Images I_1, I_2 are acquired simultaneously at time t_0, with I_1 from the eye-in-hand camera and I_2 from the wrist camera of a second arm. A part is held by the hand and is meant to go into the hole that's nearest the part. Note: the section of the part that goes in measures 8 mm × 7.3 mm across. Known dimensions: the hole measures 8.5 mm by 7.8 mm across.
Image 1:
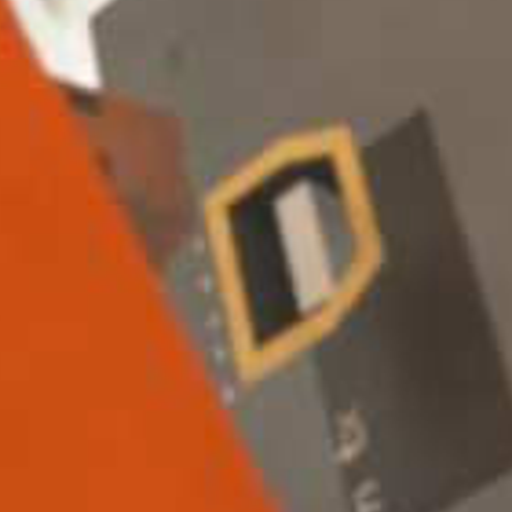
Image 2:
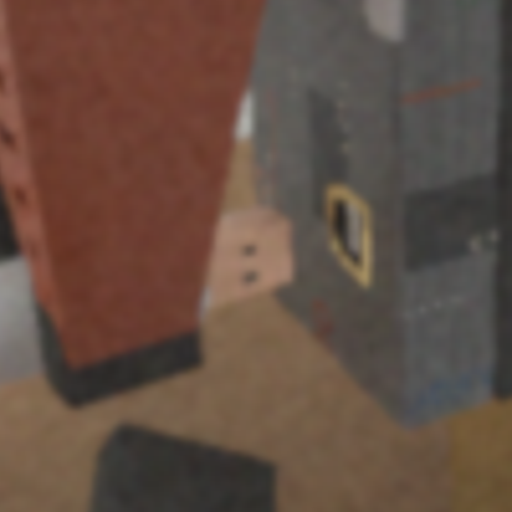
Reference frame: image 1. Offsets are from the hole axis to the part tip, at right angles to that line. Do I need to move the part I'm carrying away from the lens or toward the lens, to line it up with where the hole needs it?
I need to move it away from the lens.
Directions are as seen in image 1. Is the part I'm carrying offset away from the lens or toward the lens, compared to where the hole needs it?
It's offset toward the lens.
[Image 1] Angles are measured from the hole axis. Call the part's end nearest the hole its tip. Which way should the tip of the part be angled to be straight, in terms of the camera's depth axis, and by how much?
Away from the camera, 4.5°
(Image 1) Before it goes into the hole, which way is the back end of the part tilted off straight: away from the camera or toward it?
The back end is tilted 4.5° away from the camera.
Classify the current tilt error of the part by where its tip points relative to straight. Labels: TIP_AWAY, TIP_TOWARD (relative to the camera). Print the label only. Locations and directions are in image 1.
TIP_TOWARD
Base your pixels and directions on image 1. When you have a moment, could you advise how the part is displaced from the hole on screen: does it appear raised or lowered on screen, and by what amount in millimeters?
Lowered, 1.1 mm
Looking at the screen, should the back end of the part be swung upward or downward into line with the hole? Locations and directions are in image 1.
upward
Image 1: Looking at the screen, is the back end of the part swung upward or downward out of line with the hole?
downward
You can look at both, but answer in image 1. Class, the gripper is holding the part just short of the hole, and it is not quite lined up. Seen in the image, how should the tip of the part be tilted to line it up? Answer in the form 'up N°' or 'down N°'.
down 4.1°
